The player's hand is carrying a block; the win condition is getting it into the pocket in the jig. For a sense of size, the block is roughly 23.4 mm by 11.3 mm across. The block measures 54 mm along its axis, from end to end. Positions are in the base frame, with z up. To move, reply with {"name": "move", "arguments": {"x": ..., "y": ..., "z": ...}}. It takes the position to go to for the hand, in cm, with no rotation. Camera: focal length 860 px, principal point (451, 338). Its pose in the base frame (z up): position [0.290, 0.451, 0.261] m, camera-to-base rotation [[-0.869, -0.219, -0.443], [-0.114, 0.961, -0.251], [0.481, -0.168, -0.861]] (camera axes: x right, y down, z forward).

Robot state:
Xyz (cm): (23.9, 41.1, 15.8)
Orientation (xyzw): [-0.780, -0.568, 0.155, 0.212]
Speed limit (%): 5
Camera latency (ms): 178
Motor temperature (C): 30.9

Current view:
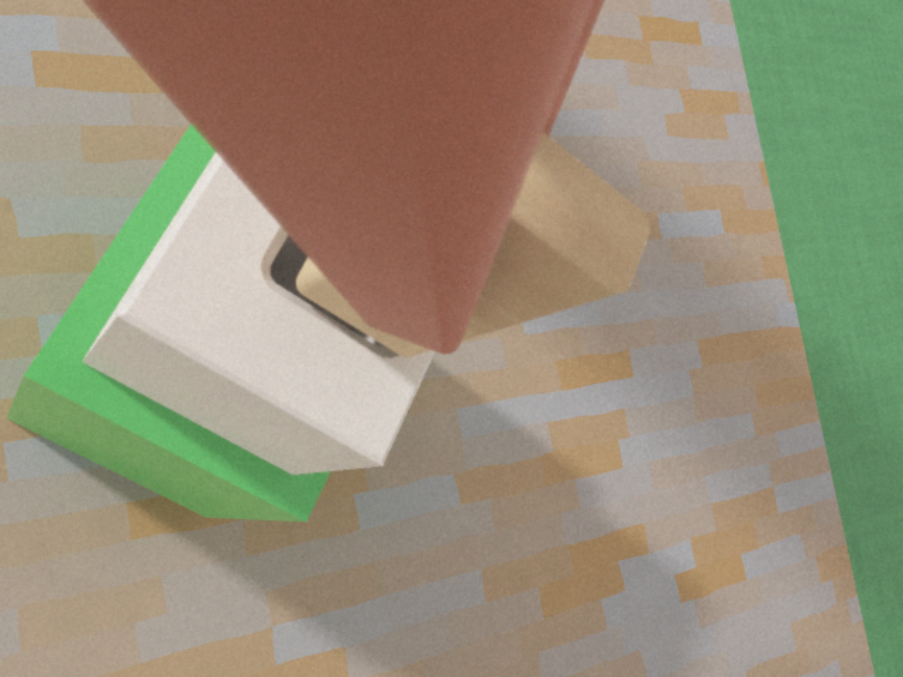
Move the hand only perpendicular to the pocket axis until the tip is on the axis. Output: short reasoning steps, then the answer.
Now at (23.9, 41.1, 15.8)
Move by (0.3, -0.2, 0.0)
x: 23.9 + 0.3 = 24.2
y: 41.1 - 0.2 = 40.9
z: 15.8 + 0.0 = 15.8
Answer: {"name": "move", "arguments": {"x": 24.2, "y": 40.9, "z": 15.8}}
